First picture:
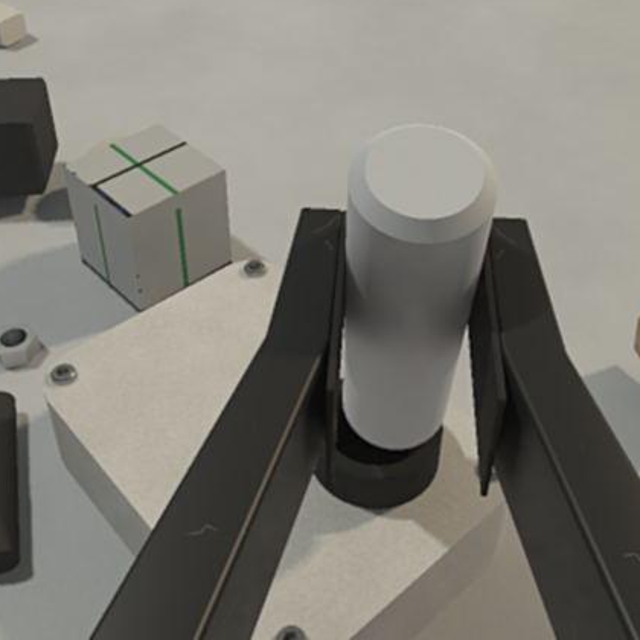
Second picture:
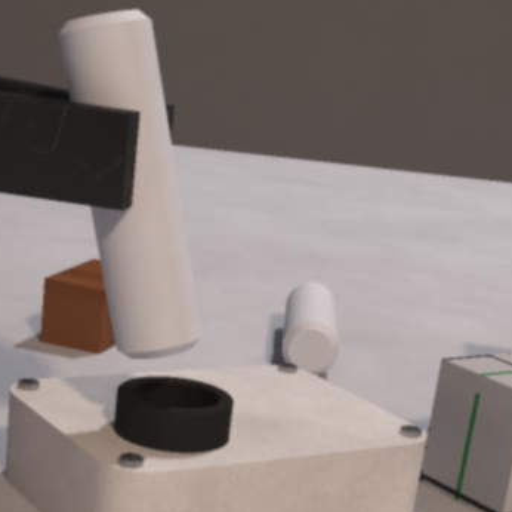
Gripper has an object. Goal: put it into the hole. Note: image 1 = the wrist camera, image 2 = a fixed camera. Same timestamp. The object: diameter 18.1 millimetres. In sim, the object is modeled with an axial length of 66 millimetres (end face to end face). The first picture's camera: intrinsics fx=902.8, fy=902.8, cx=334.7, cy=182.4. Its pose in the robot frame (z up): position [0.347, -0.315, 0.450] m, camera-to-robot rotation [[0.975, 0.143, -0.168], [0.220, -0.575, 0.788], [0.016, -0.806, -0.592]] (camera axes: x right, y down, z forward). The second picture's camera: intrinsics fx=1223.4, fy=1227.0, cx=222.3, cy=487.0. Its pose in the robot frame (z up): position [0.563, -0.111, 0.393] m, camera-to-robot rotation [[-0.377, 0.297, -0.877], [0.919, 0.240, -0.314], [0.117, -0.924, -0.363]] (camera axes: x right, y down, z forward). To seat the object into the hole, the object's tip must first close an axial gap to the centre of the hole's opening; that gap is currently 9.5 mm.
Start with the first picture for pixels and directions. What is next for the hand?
Tilt the object's rear end 15.9° to the far side, pivoting on its bottom. Move the object 3.1 mm left and 3.3 mm to the far side. Then slide it straight in.
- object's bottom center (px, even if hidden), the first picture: (394, 403)
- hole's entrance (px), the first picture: (375, 421)
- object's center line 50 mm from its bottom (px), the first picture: (414, 244)
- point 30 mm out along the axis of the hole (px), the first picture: (383, 303)
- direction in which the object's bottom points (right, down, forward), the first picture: [0.00, 0.61, 0.79]
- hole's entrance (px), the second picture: (175, 393)
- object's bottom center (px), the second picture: (160, 350)
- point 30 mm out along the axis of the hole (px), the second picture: (191, 252)
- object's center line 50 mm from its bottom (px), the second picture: (117, 101)
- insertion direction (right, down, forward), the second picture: [-0.12, 0.92, 0.36]
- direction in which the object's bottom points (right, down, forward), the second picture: [0.15, 0.94, 0.31]
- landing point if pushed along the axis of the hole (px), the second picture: (156, 394)
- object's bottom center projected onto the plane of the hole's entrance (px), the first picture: (391, 437)
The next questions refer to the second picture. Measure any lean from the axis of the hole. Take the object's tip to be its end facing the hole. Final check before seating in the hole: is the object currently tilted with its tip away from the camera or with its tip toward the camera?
It is tilted with its tip 3.7° toward the camera.
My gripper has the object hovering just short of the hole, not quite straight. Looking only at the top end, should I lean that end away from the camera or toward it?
Toward the camera.
